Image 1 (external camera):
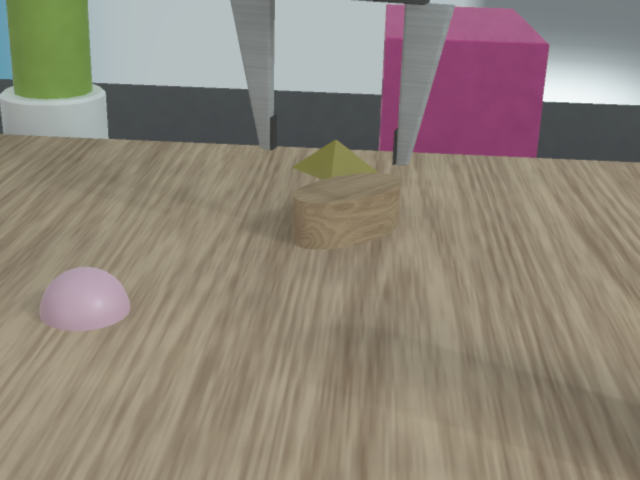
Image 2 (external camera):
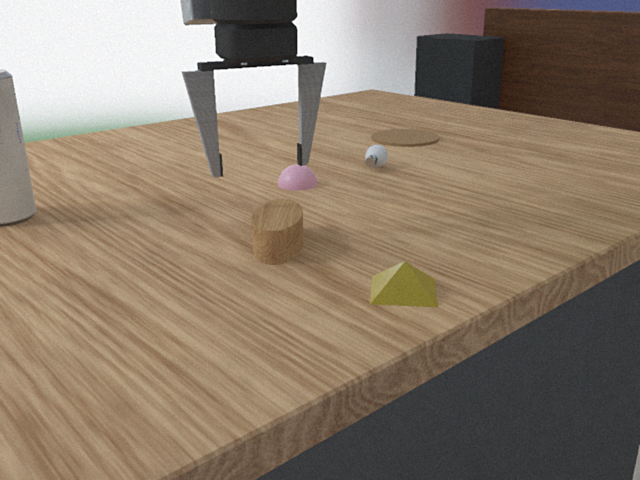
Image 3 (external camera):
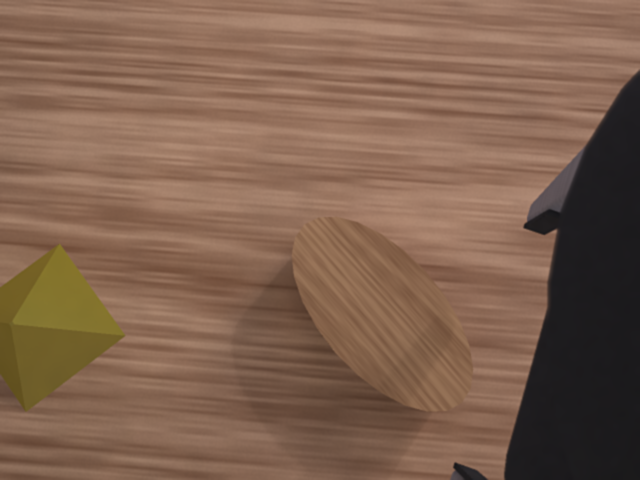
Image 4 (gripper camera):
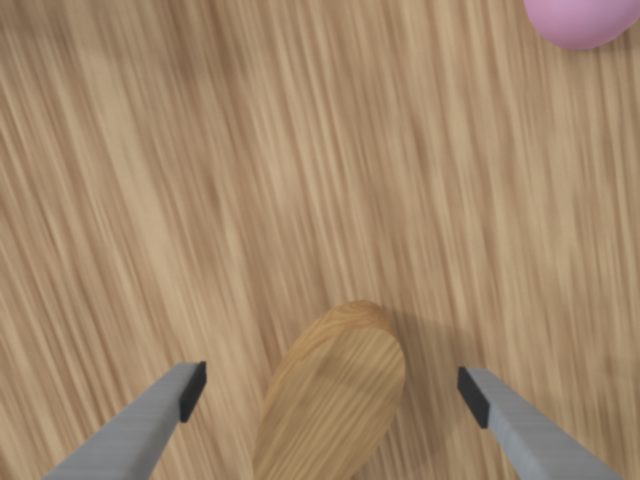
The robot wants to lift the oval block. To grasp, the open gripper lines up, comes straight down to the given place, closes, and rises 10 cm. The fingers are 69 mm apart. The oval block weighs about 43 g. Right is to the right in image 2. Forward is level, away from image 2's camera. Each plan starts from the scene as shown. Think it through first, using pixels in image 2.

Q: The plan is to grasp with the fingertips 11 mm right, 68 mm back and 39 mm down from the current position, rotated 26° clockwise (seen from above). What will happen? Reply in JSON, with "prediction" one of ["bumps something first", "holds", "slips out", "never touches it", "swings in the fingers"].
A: Open fingertips: [226, 243] and [316, 243]
Their height above the table: 18 mm
Way in: clear.
The fingers overlap it by 11 mm from their tips.
They meet a corner or a slope.
That's too steep for friction to hold.
Answer: {"prediction": "slips out"}

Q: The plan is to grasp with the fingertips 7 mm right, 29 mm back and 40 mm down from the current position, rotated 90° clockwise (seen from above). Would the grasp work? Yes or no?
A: Open fingertips: [253, 214] and [285, 240]
Their height above the table: 16 mm
Way in: a finger hits the oval block at [281, 227].
Answer: No

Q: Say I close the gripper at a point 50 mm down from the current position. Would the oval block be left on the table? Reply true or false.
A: Open fingertips: [225, 232] and [299, 220]
Their height above the table: 6 mm
Way in: clear.
The fingers overlap it by 22 mm from their tips.
They only catch its edge, so the first finger pushes it aside.
Answer: true

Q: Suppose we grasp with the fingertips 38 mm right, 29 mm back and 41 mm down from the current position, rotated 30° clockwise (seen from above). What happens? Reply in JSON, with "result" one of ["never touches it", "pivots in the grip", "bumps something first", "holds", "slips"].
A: Open fingertips: [264, 227] and [348, 229]
Their height above the table: 15 mm
Way in: a finger hits the oval block at [264, 212].
Answer: {"result": "bumps something first"}

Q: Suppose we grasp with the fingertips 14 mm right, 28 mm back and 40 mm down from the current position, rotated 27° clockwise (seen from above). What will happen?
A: Open fingertips: [235, 227] and [319, 226]
Their height above the table: 16 mm
Way in: clear.
The fingers overlap it by 12 mm from their tips.
Width at the pads: 40 mm
Once gripped, the pads press on it head-on.
Weight: about 43 g
Center of mass: [278, 229], 2 mm horizontally from the middle of where it's gripped
The pads can hold that.
Answer: It's held firmly, and lifts cleanly.

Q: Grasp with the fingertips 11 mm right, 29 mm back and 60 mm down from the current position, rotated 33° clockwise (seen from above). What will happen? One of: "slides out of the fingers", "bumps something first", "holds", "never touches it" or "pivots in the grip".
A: Open fingertips: [234, 247] and [315, 250]
Their height above the table: -3 mm
Way in: a finger hits the table at [234, 242].
Answer: bumps something first
